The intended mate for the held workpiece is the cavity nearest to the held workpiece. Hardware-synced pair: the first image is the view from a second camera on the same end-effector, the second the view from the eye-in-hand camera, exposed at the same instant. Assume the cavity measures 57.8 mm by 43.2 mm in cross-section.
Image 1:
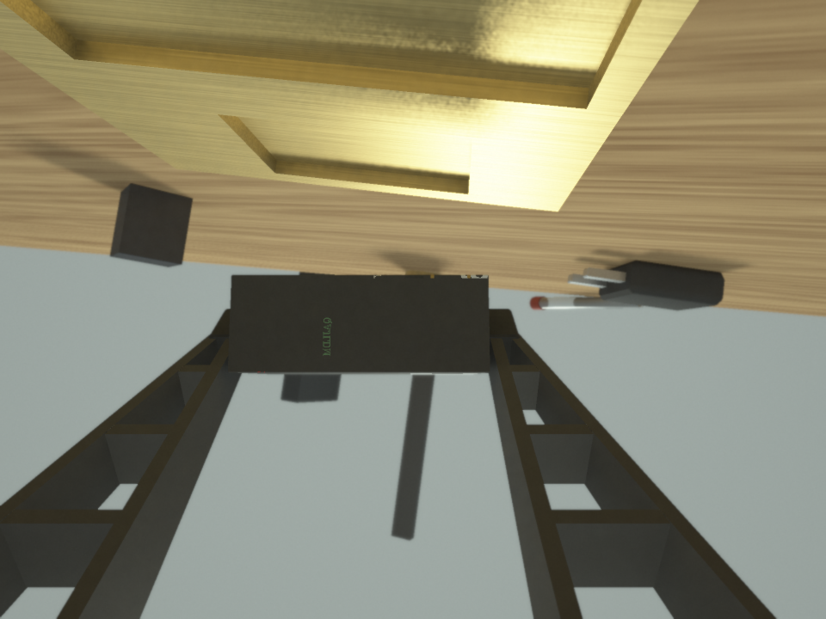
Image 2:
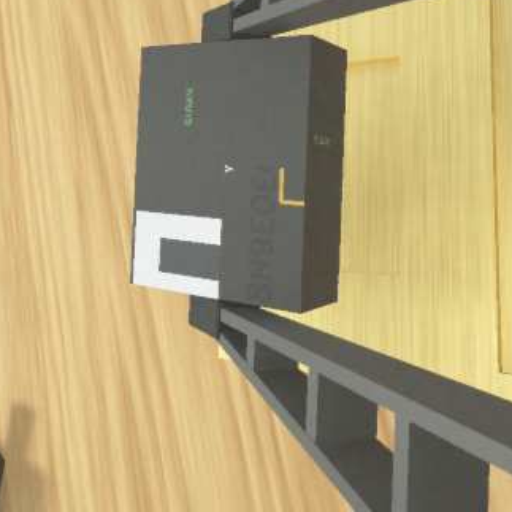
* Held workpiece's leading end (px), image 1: [367, 289]
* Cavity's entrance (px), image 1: [358, 159]
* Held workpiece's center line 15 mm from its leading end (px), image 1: [366, 347]
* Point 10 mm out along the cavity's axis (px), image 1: [353, 197]
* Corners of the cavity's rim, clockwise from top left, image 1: [217, 114], [472, 140], [468, 194], [274, 173]
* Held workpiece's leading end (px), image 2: [256, 170]
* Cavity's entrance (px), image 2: [319, 165]
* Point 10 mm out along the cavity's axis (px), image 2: [304, 159]
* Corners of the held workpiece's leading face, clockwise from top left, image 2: [187, 59], [347, 50], [338, 301], [177, 275]
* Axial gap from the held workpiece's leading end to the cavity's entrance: 33 mm
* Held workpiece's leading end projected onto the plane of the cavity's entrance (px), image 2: [312, 188]
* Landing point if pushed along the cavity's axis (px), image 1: [384, 164]
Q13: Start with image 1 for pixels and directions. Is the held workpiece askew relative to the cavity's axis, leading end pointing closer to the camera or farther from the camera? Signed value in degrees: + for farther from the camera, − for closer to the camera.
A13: +3
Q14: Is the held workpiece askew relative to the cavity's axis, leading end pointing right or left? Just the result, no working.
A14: Left
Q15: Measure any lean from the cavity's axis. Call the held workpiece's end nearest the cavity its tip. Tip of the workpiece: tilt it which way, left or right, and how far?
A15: 7° to the right
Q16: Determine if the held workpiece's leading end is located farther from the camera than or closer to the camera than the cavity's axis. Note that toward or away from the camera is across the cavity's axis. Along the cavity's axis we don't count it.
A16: Farther
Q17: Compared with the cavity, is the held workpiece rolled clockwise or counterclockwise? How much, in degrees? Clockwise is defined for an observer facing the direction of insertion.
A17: 4° clockwise
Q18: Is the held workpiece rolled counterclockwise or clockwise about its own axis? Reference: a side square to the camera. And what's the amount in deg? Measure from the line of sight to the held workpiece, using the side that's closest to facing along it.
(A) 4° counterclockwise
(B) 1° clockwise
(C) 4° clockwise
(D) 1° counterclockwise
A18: A
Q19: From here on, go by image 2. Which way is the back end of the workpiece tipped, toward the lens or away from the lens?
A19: Toward the lens
